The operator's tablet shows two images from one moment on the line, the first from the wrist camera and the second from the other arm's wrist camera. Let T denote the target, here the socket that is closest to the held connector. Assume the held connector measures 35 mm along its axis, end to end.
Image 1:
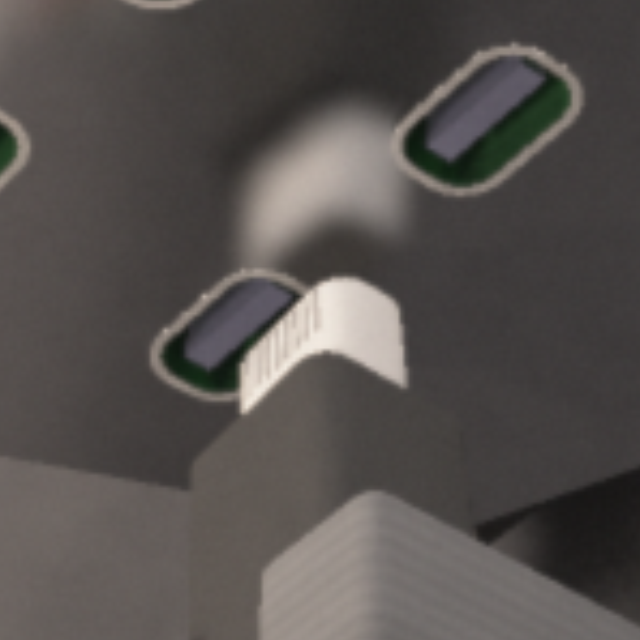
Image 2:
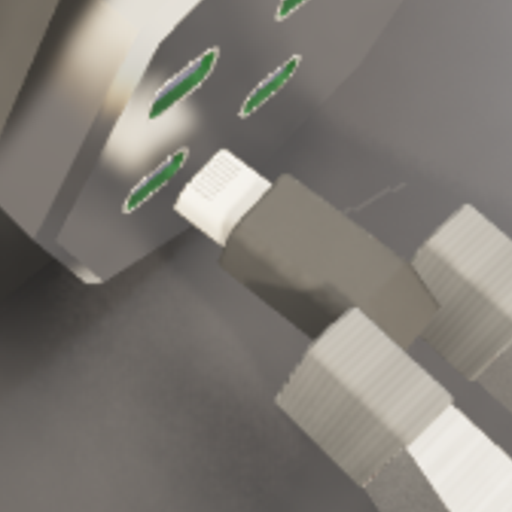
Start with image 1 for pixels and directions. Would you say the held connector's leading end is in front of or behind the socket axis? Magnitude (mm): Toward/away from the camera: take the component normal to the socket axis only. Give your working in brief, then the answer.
Image 1: tip at (320, 339), socket at (238, 336)
Image 2: tip at (199, 179), socket at (155, 180)
Let g be the gap along the axis, d the offset away from image 1's camera, and s the offset to the right in image 1
s ≈ 5.1 mm
In image 1 it looks 0.1 mm out along the axis: 0.73 g + 0.68 d - 0.02 s = 0.1
In image 2 it looks -4.2 mm across the axis (down is positive): 0.98 d - 0.18 s = -4.2
Solving: g = 3.4 mm, d = -3.3 mm
Answer: 3.3 mm in front
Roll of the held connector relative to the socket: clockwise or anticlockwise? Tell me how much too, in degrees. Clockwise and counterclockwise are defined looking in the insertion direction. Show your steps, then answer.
Across its tip, its midline runs from (281, 317) to (359, 361)
Matched to the socket, that would run from (281, 317) to (359, 361)
So it's rolled about 0°
Answer: 0 deg
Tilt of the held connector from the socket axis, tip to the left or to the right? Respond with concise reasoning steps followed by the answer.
Tip at (320, 339)
10 mm back along its center line: (327, 459)
If it were straight, that would be at (318, 468)
The difference has a component of 9.0 px to the right
At about 17.19 px/mm, that's 9.0 / 17.19 = 0.5 mm
Its rear end leans asin(0.5 / 10) = 3° that way, so its tip points to the left
Answer: Left
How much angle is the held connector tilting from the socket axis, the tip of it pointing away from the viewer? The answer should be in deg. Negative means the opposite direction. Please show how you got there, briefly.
Tip at (320, 339)
10 mm back along its center line: (327, 459)
If it were straight, that would be at (318, 468)
The difference has a component of 8.1 px toward the viewer
At about 11.45 px/mm, that's 8.1 / 11.45 = 0.7 mm
Its rear end leans asin(0.7 / 10) = 4° that way, so its tip points away from the viewer
Answer: 4
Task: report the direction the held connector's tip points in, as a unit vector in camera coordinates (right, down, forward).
[-0.12, -0.49, 0.86]
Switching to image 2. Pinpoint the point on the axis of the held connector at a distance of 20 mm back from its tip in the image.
(316, 268)
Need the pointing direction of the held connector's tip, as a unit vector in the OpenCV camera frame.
[-0.74, -0.60, 0.32]
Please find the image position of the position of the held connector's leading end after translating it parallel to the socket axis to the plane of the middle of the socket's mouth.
(182, 163)
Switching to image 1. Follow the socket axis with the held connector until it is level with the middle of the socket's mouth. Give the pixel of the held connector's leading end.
(321, 300)
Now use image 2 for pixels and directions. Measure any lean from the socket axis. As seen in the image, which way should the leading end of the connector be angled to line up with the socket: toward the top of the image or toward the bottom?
top
